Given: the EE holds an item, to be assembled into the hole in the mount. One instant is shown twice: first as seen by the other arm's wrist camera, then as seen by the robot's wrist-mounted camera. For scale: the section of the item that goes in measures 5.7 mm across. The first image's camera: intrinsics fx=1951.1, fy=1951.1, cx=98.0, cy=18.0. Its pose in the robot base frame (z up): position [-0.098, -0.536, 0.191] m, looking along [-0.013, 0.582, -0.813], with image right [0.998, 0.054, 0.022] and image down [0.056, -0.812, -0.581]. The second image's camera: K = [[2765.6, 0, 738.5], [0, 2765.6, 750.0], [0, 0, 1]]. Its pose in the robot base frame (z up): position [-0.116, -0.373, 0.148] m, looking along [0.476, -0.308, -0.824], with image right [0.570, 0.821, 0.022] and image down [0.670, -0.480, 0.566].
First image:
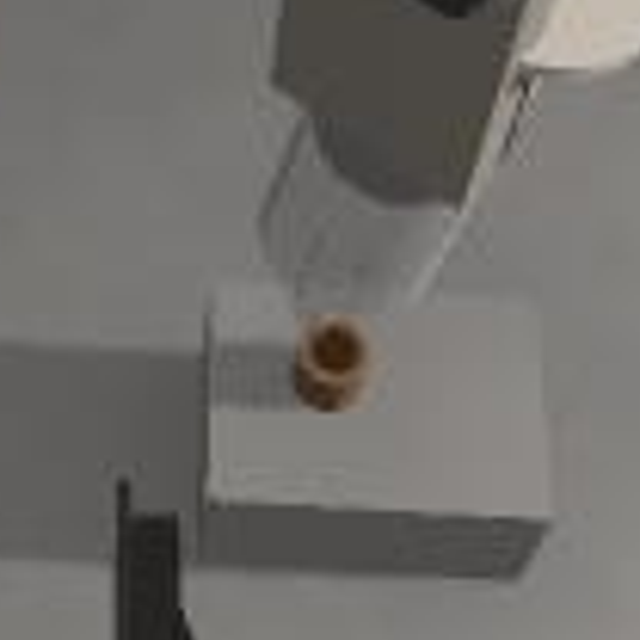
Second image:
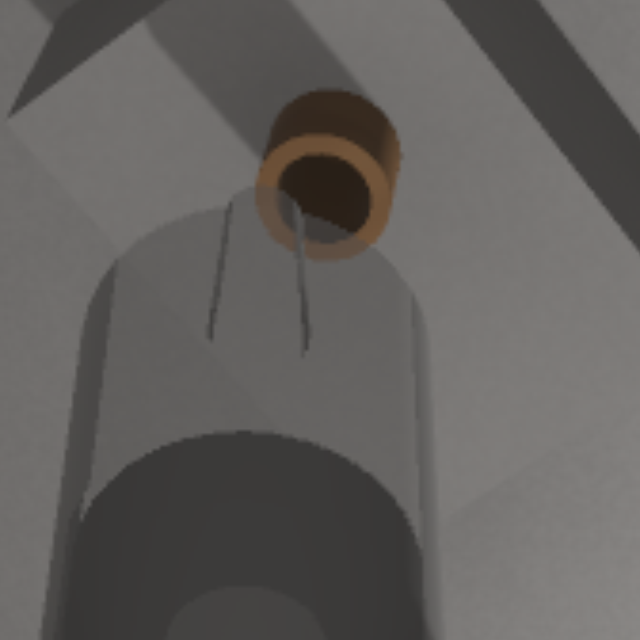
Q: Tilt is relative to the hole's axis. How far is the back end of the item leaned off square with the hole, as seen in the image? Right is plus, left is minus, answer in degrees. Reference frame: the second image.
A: 6.5°
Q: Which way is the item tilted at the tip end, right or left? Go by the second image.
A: Left
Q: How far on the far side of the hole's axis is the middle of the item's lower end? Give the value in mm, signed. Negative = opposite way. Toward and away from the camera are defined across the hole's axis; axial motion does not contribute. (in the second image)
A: -2.1
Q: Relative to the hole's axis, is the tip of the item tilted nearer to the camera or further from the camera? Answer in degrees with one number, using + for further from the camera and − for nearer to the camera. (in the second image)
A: -2.9
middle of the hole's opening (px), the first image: [334, 350]
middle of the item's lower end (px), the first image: [311, 309]
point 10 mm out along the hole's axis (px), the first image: [344, 311]
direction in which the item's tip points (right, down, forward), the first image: [-0.14, 0.59, 0.79]
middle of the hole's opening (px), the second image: [323, 198]
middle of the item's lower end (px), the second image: [263, 219]
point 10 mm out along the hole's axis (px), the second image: [306, 264]
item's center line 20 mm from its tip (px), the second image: [256, 396]
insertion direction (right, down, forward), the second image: [-0.02, -0.57, 0.82]
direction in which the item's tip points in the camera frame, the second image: [-0.11, -0.63, 0.77]
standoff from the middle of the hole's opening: 10.1 mm
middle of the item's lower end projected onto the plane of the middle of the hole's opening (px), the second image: [282, 154]
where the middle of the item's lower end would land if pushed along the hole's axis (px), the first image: [302, 349]
